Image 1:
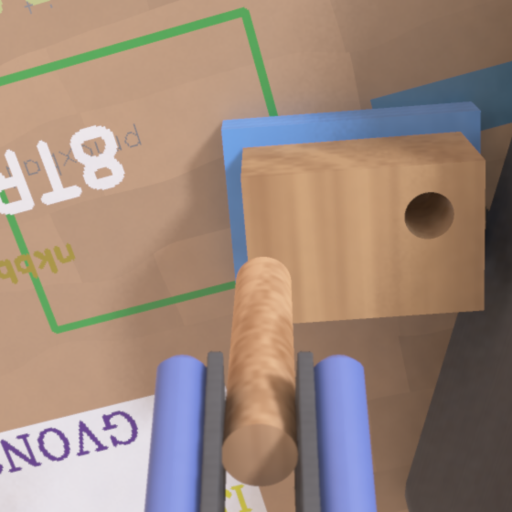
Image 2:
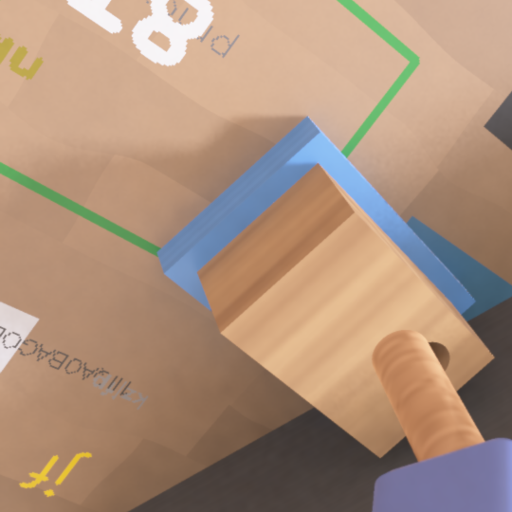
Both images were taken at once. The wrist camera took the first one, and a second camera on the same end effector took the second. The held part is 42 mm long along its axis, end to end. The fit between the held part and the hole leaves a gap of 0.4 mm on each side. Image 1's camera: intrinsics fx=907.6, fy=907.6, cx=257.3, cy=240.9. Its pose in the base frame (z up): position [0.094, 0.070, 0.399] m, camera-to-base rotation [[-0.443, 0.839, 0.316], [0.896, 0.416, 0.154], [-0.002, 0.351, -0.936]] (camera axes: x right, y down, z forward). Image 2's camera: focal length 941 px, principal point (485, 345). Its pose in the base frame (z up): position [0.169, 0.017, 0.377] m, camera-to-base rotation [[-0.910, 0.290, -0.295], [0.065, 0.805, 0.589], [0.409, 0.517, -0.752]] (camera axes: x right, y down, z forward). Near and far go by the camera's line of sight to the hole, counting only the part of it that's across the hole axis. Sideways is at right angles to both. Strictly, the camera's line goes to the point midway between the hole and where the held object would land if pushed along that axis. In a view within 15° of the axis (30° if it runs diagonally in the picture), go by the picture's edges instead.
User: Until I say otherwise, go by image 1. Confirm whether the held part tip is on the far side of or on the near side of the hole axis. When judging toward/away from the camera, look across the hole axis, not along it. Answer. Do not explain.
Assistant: Near side

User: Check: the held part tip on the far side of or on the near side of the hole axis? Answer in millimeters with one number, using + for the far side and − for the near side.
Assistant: -9

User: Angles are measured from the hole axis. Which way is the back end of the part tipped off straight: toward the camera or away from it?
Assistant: The back end is tipped away from the camera.

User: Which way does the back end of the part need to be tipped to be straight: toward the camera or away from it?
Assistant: The back end needs to be tipped toward the camera.

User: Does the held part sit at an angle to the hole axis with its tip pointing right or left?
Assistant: Right

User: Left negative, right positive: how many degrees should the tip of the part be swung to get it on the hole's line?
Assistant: -2°
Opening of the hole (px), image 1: (429, 215)
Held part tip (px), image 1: (263, 281)
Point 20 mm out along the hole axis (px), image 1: (451, 256)
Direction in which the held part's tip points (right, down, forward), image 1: [0.02, -0.40, 0.92]
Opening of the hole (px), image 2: (427, 362)
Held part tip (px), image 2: (400, 354)
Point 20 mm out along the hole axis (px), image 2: (470, 426)
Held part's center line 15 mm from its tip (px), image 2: (435, 420)
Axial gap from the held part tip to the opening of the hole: 31 mm
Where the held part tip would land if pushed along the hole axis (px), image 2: (335, 254)
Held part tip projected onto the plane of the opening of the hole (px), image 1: (262, 214)

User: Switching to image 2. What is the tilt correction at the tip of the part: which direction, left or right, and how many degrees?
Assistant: Left, 3°

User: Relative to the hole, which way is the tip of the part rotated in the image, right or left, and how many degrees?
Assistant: Right, 3 degrees
